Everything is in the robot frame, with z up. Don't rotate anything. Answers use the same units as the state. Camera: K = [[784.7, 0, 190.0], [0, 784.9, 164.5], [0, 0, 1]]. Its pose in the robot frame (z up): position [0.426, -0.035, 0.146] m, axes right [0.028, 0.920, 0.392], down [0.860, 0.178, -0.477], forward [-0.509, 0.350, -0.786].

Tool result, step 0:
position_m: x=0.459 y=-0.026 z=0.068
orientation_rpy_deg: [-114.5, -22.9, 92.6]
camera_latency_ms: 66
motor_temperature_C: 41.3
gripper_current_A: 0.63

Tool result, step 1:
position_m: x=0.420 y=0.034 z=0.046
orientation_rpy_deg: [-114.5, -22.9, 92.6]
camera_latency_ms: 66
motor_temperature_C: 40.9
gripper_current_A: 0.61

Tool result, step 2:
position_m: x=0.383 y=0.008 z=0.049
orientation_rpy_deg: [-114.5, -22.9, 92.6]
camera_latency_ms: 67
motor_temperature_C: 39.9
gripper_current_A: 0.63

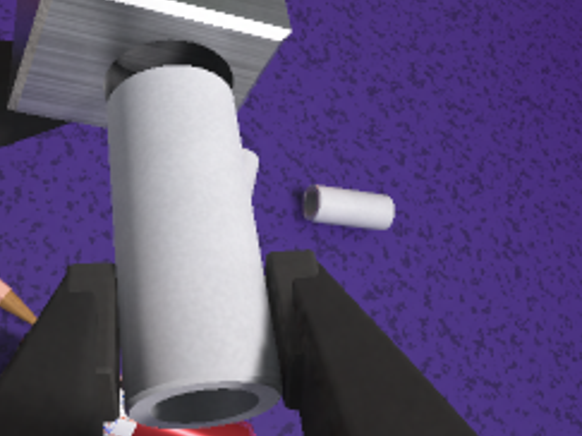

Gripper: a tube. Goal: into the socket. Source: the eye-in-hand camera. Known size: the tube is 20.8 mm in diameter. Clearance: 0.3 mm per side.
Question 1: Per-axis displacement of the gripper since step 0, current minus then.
x=-0.076 y=0.034 z=-0.019
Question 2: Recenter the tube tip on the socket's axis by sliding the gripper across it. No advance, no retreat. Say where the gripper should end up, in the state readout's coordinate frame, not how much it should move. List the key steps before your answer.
Now at x=0.383 y=0.008 z=0.049
Move by x=0.000 y=-0.001 z=0.002
x: 0.383 + 0.000 = 0.383
y: 0.008 - 0.001 = 0.007
z: 0.049 + 0.002 = 0.051
So: x=0.383 y=0.007 z=0.051
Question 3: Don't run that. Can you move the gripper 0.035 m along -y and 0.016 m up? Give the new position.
x=0.383 y=-0.027 z=0.065
